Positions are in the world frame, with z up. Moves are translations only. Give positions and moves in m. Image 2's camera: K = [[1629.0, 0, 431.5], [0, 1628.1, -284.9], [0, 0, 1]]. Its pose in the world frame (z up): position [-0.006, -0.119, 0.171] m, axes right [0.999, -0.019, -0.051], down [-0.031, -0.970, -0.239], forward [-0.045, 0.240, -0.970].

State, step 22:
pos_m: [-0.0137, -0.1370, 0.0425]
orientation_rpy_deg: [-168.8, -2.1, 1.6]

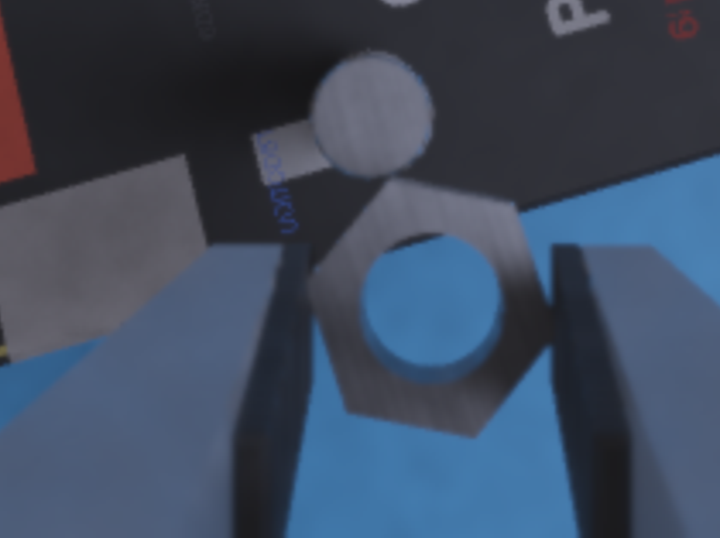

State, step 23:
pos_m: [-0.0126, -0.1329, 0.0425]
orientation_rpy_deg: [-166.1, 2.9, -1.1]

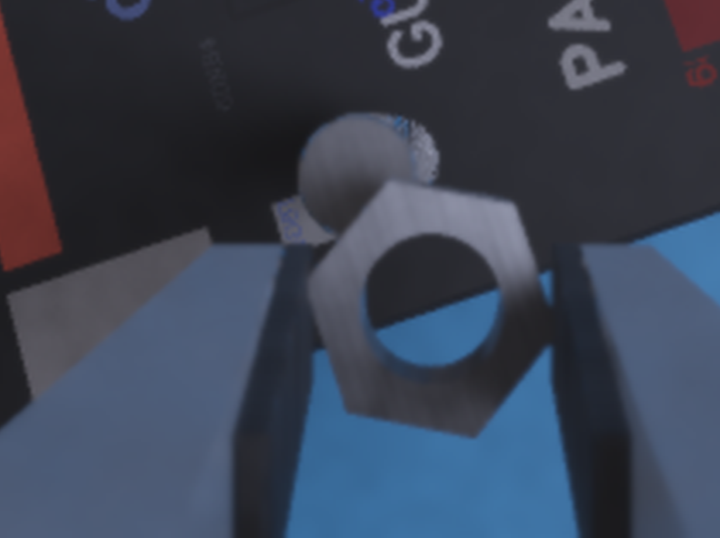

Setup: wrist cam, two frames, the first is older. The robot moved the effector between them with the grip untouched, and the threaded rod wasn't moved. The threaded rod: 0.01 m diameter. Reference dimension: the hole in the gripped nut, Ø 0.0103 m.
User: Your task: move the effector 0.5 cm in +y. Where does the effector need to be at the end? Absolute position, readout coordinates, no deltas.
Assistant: [-0.0126, -0.1279, 0.0425]
